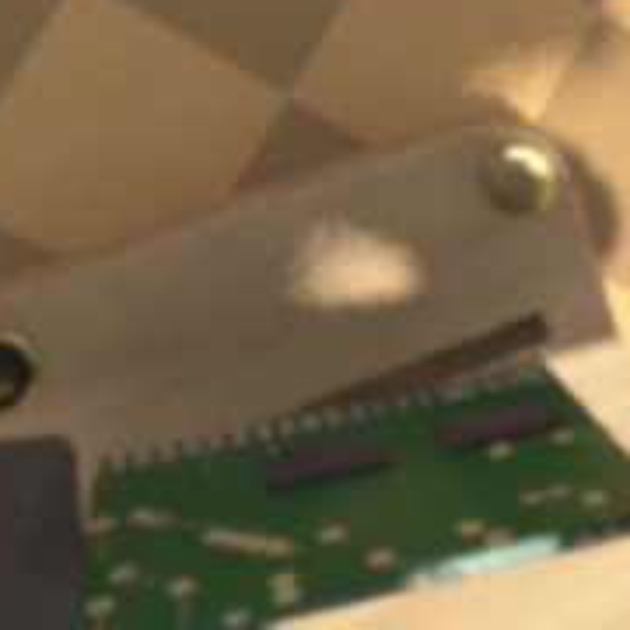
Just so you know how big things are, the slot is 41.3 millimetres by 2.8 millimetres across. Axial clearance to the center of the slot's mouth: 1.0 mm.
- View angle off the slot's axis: 20°
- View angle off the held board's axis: 20°
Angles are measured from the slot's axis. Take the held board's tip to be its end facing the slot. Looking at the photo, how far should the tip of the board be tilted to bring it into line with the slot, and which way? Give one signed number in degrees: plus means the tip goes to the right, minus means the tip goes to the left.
2°
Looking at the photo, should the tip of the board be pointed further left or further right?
It should be pointed further right.
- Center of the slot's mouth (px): [329, 412]
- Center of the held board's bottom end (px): [331, 417]
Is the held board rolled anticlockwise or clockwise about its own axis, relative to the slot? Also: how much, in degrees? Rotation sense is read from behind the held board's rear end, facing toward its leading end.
Clockwise, 11°
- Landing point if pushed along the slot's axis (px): [329, 413]
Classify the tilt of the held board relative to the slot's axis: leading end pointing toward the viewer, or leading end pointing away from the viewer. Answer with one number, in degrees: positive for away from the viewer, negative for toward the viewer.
0
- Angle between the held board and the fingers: 16°
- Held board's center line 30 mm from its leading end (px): [390, 569]
